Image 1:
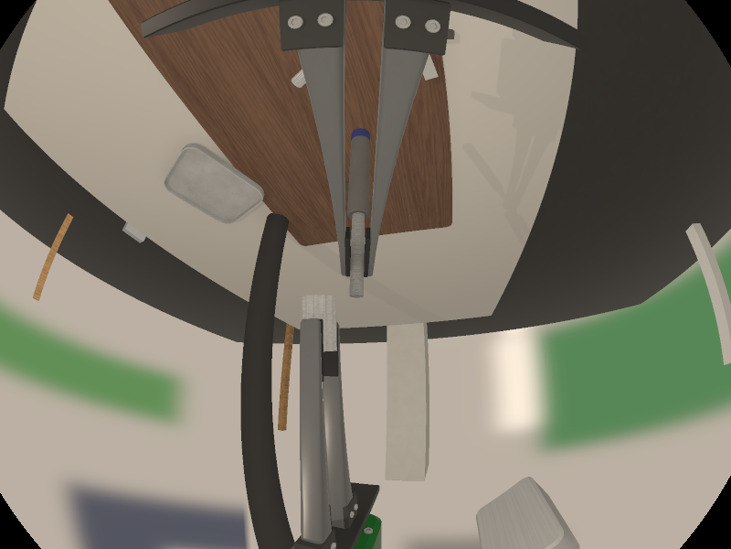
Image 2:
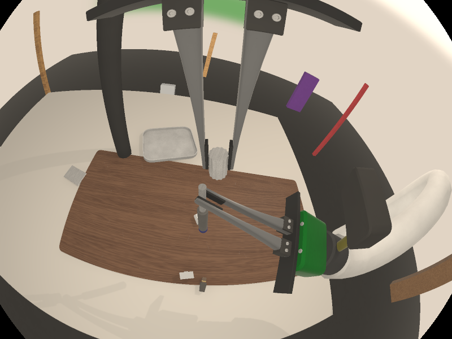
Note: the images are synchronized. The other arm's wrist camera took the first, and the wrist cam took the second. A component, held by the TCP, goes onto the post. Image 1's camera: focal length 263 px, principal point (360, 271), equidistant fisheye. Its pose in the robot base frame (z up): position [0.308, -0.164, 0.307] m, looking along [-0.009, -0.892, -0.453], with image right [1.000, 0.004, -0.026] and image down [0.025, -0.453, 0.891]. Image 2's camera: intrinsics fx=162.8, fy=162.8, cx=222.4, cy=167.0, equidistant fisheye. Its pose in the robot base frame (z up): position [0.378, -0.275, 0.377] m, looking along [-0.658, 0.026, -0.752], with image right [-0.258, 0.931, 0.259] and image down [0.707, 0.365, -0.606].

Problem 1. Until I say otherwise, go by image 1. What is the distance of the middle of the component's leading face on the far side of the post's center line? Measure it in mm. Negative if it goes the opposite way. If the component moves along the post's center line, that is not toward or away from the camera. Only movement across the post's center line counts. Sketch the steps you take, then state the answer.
Image 1: leading end at (319, 297), post at (356, 296)
Image 2: leading end at (218, 172), post at (202, 186)
Let g be the gap along the axis, d the offset away from image 1's camera, and s the offset to the right in image 1
s ≈ -17.4 mm
In image 1 it looks 1.1 mm out along the axis: 0.98 g + 0.21 d + 0.01 s = 1.1
In image 2 it looks 13.7 mm across the axis (right is positive): -0.91 d - 0.42 s = 13.7
Solving: g = 2.8 mm, d = -7.0 mm
=> -7.0
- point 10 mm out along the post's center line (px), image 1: (355, 316)
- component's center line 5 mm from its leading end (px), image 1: (319, 308)
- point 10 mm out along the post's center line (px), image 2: (202, 179)
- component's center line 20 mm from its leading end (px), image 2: (218, 157)
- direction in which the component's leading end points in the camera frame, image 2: [-0.04, 0.63, 0.77]
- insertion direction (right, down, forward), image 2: [-0.10, 0.65, 0.75]
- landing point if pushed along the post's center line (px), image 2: (217, 174)
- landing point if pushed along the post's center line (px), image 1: (319, 291)
